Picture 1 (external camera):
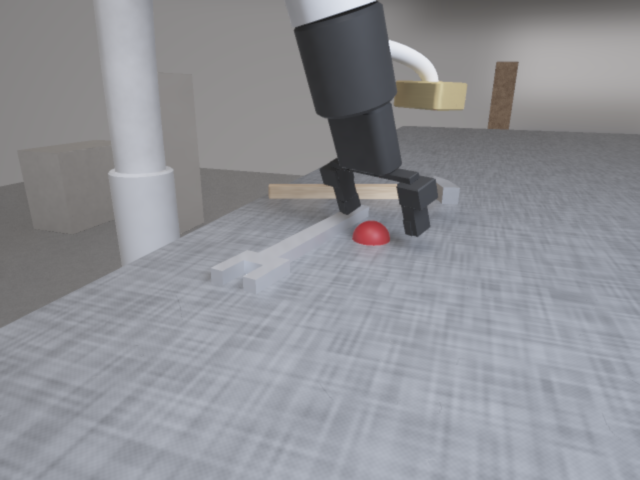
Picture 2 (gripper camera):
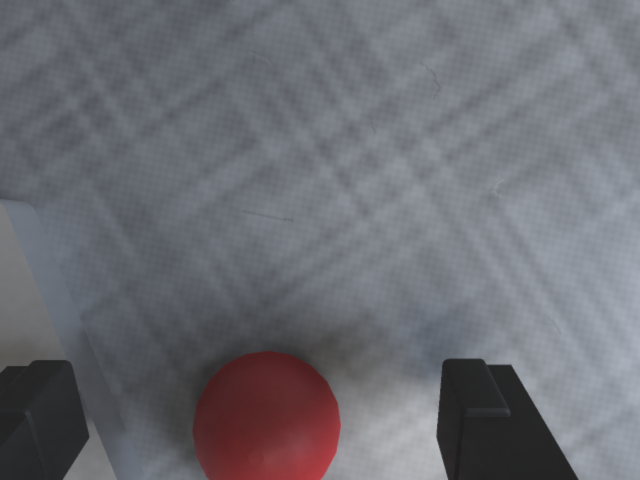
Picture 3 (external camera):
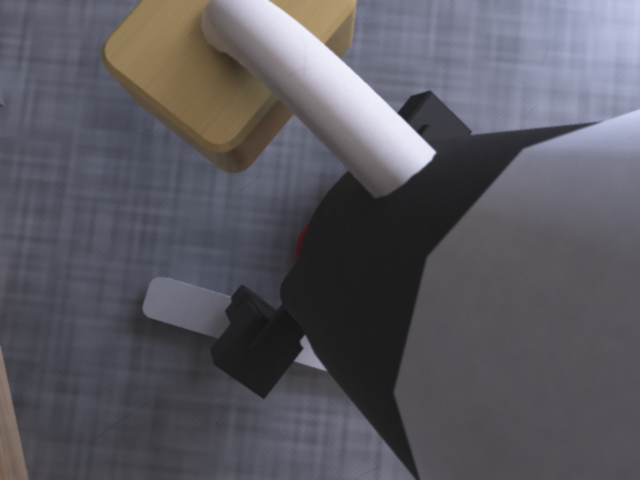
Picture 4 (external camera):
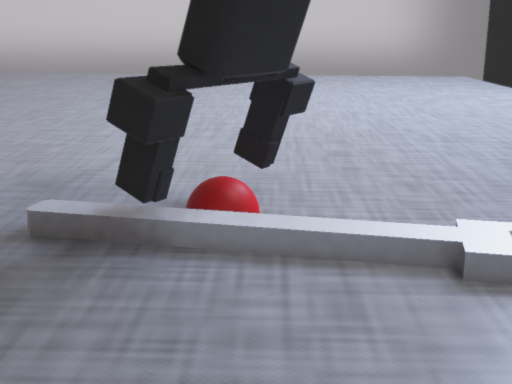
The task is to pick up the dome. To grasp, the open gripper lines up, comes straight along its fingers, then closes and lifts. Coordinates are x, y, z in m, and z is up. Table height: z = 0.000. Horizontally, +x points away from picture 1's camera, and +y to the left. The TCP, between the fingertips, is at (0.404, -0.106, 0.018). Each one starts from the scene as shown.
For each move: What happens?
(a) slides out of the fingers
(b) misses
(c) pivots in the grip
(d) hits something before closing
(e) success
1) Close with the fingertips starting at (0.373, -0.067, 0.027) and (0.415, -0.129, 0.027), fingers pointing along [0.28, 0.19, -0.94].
b
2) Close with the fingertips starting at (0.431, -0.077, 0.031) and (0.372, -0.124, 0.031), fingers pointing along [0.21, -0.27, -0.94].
b
